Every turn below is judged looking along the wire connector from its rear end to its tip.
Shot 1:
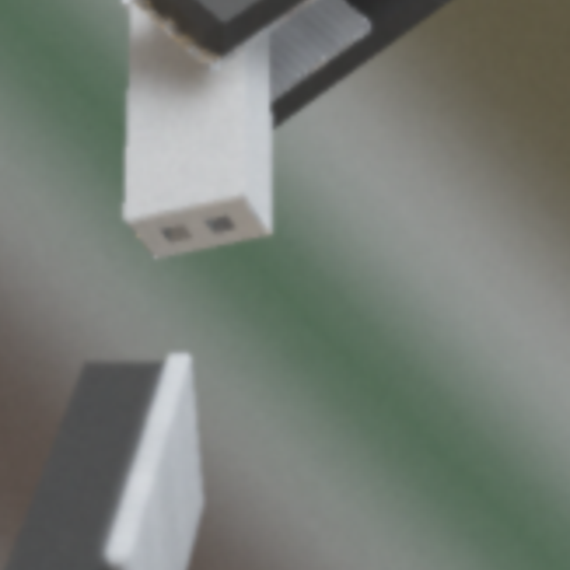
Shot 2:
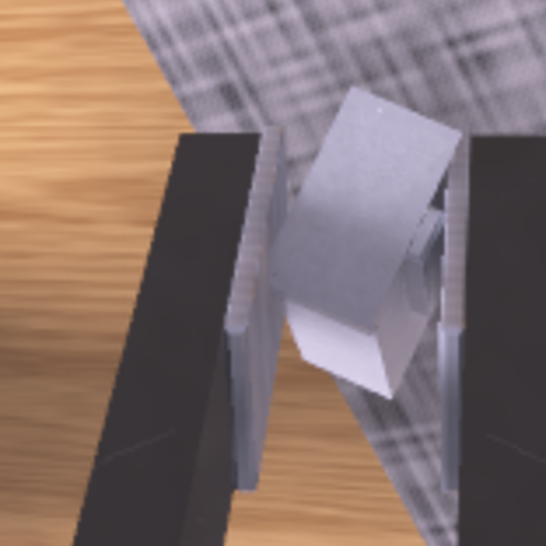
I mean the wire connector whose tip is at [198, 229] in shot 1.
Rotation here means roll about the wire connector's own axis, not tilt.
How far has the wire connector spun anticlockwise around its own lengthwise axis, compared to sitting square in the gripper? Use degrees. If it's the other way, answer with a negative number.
-24
